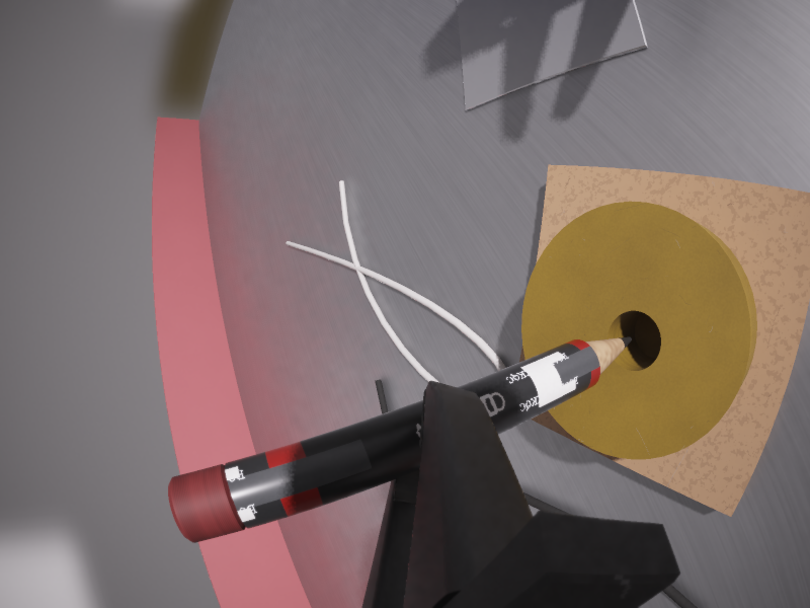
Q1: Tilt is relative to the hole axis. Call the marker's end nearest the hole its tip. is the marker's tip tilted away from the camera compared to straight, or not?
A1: no
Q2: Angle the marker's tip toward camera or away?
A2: away
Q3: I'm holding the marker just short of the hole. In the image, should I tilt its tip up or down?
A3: Down
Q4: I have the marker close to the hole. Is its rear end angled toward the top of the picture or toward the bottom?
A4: Bottom
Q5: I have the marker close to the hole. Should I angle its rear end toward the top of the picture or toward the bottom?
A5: Top
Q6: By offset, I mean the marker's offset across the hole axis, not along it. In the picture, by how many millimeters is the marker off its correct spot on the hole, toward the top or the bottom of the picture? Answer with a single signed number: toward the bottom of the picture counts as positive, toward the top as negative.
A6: -1.0 mm
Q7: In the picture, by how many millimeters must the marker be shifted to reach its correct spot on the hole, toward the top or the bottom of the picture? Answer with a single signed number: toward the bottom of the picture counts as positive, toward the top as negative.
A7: +1.0 mm
